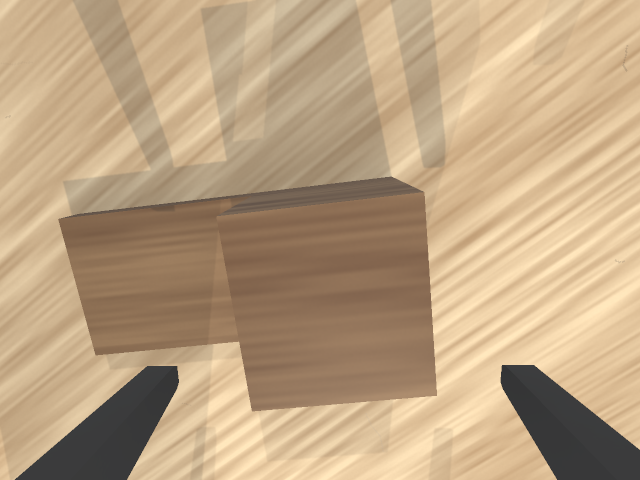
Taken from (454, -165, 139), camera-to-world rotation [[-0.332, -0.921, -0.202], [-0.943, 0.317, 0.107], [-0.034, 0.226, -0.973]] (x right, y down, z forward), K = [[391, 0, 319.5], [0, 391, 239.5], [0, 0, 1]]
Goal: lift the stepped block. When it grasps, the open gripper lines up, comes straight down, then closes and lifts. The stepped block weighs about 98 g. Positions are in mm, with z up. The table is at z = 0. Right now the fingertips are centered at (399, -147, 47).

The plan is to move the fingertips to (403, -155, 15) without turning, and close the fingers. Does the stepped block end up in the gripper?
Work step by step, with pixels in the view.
Open fingertips: (230, 307) and (482, 305)
Their height above the table: 15 mm
Way in: clear.
The fingers overlap it by 36 mm from their tips.
Width at the pads: 49 mm
Once gripped, the pads press on it about 5° from head-on.
Weight: about 98 g
Center of mass: (291, 276), 21 mm horizontally from the middle of where it's gripped
The pads can hold that.
Answer: Yes
